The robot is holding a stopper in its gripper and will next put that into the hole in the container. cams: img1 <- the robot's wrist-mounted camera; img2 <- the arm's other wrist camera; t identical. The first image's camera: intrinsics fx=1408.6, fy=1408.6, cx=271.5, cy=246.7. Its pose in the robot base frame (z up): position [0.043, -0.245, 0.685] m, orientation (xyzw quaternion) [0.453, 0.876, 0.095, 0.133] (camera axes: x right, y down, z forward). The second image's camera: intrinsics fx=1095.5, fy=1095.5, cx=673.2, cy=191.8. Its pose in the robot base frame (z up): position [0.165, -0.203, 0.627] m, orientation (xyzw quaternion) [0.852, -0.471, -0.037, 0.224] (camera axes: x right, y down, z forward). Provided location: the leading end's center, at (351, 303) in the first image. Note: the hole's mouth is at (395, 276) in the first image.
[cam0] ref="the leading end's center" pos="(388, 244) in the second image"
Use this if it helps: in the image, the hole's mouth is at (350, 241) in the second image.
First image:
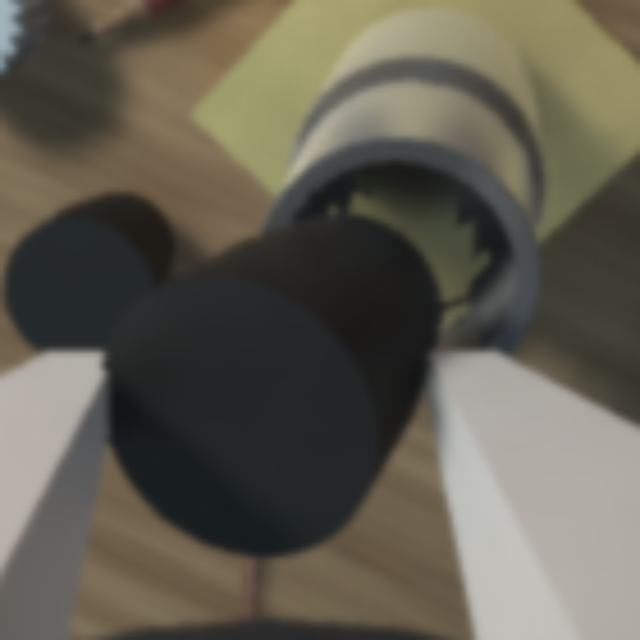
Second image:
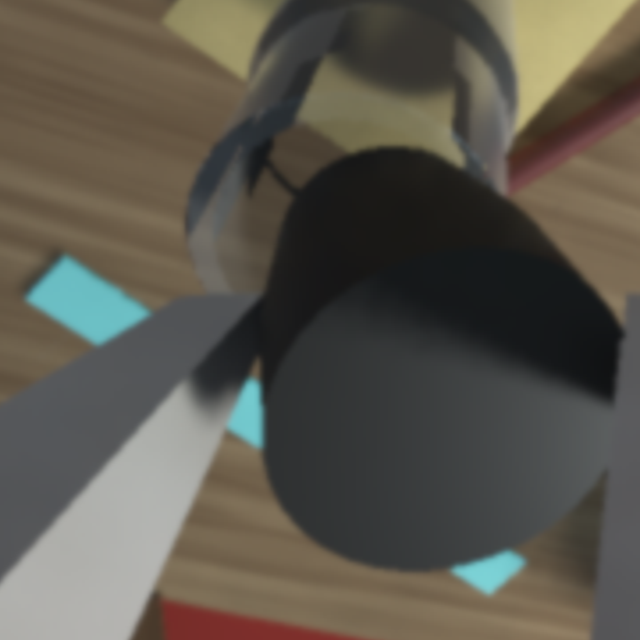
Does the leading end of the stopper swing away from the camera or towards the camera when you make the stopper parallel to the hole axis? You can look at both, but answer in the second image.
towards
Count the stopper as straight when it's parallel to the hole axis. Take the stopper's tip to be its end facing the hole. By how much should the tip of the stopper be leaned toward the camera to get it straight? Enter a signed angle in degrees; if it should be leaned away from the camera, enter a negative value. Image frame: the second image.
6°
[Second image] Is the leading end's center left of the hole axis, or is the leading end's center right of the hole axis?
right
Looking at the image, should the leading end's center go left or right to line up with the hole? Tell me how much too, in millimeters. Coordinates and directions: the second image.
left, 5 mm
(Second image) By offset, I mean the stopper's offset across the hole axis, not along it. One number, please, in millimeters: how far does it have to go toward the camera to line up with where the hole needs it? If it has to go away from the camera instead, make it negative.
-4 mm
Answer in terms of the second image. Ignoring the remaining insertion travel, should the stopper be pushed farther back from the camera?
Yes.
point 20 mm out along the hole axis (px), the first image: (385, 325)
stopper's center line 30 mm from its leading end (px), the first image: (265, 388)
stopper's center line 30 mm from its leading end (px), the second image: (438, 366)
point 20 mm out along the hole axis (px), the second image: (328, 323)
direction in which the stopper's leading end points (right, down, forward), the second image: [-0.39, -0.36, 0.85]
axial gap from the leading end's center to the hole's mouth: 6 mm
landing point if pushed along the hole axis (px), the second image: (392, 222)
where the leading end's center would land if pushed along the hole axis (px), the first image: (355, 289)
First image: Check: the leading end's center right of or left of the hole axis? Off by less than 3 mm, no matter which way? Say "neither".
left
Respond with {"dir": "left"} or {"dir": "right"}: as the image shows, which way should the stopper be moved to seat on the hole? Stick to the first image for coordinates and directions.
{"dir": "right"}
